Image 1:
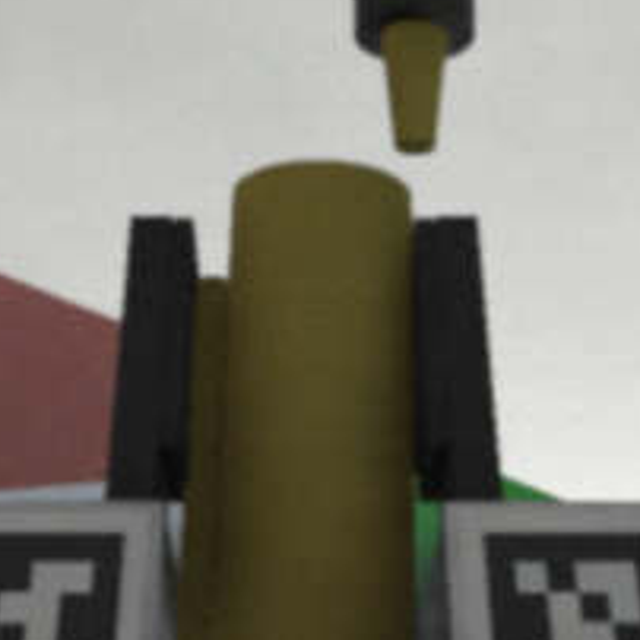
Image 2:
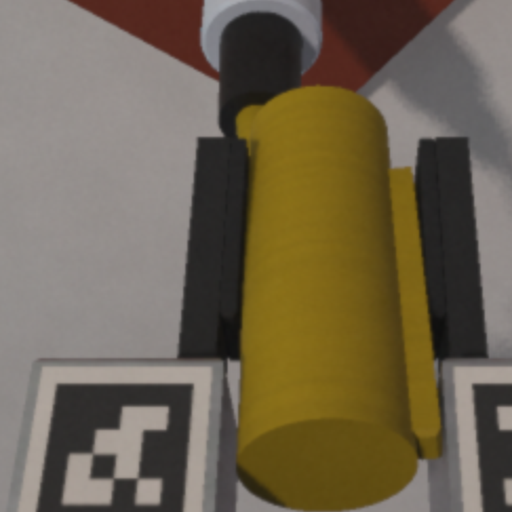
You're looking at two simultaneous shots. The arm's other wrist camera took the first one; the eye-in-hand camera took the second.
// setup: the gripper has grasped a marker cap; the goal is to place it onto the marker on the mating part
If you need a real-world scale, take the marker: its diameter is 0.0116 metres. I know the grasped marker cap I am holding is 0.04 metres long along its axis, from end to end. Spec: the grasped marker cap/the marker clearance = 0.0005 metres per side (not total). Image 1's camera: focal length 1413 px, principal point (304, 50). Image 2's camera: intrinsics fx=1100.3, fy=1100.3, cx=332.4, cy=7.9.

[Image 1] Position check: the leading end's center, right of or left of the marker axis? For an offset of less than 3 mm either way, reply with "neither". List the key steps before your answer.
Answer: Leading end at (322, 193), marker at (414, 147)
Gap along the axis ≈ 1.0 mm
Pushed straight on, it lands at (322, 183)
Its miss has a component of 91.9 px left
Scale that way ≈ 11.66 px/mm
Offset = 91.9 / 11.66 = 7.9 mm
Answer: Left
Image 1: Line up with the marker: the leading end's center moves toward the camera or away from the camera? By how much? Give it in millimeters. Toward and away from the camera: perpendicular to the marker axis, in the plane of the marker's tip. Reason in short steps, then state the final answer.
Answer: Image 1: leading end at (322, 193), marker at (414, 147)
Image 2: leading end at (319, 134), marker at (256, 181)
Let g be the gap along the axis, d the offset away from image 1's camera, and s the offset to the right in image 1
s ≈ -7.9 mm
In image 1 it looks 4.0 mm out along the axis: 0.92 g + 0.39 d + 0.01 s = 4.0
In image 2 it looks -5.5 mm out along the axis: 0.73 g - 0.68 d + 0.07 s = -5.5
Solving: g = 0.9 mm, d = 8.3 mm
Answer: Toward, 8.3 mm
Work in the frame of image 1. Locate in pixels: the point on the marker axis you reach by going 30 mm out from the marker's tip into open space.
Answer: (417, 524)
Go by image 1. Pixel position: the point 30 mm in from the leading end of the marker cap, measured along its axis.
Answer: (314, 550)
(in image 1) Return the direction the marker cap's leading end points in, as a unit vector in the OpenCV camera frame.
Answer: [0.03, -0.89, 0.46]
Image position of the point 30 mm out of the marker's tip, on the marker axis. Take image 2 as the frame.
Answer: (249, 404)
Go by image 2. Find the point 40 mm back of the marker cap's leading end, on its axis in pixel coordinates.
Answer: (327, 463)
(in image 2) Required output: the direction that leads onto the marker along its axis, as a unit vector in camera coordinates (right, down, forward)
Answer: [-0.03, -0.62, 0.79]
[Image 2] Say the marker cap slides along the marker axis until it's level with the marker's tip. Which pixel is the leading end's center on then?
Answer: (318, 128)
